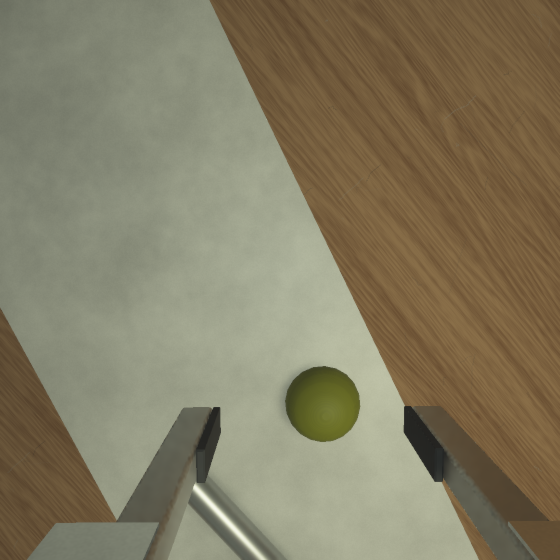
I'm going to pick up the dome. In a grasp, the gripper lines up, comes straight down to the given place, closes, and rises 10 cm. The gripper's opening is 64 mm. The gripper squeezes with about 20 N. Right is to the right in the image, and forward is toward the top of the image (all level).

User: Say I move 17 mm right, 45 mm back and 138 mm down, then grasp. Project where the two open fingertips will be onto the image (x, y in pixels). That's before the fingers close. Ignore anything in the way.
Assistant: (275, 405) and (373, 404)

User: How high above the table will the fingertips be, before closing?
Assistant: 16 mm

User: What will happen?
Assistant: It slips out of the fingers as they lift.
